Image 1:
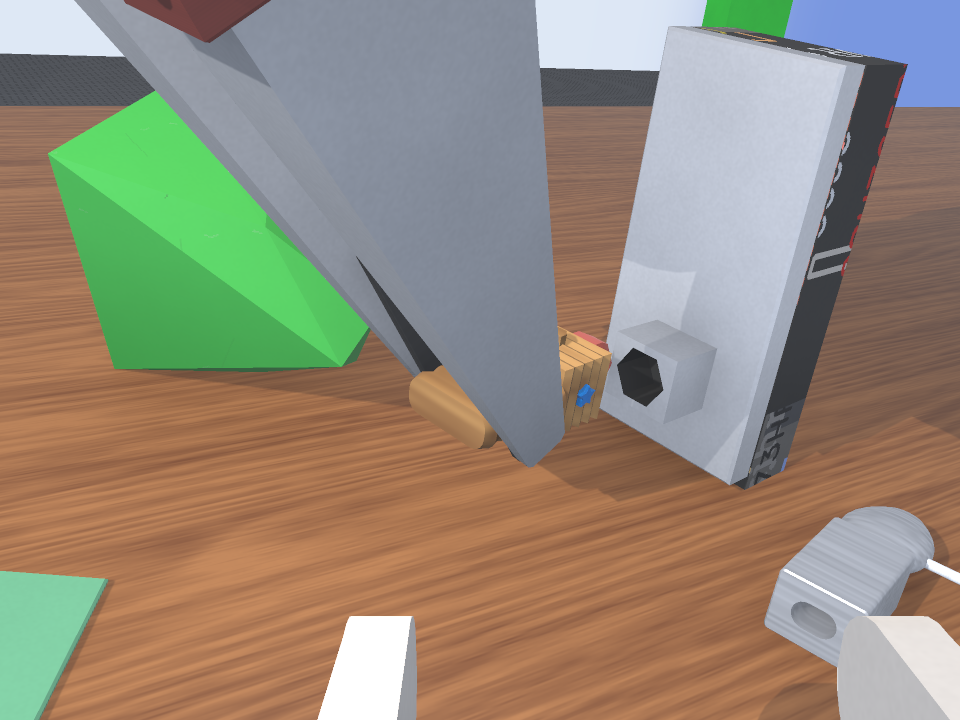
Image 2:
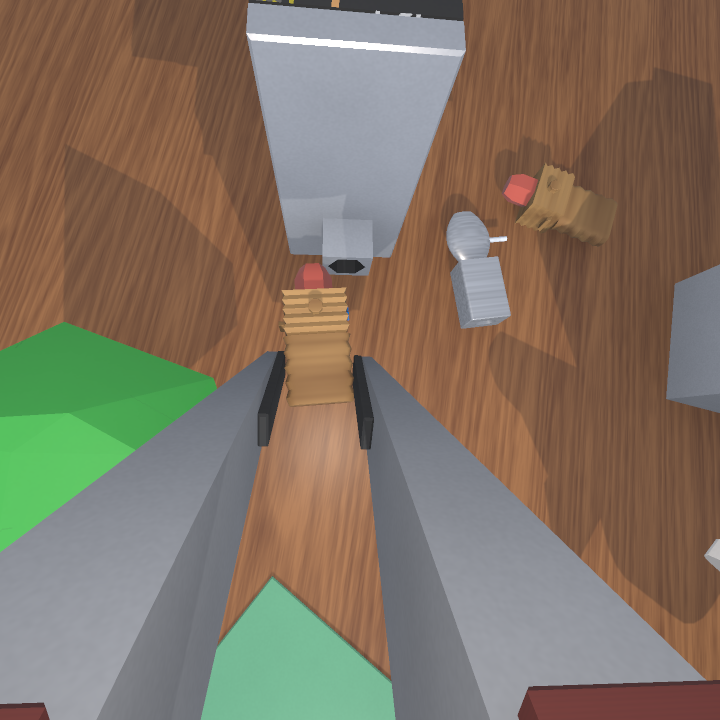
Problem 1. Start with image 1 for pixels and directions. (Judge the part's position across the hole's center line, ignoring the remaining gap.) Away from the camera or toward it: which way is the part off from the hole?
away

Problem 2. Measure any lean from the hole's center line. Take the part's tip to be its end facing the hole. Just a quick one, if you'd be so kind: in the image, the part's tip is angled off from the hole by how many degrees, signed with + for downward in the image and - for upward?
-2.7°

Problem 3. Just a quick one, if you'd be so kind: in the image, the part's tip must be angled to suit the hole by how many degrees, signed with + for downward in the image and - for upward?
+2.7°

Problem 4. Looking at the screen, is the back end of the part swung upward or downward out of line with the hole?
downward

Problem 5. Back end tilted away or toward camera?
toward

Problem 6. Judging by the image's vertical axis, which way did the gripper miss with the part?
Up
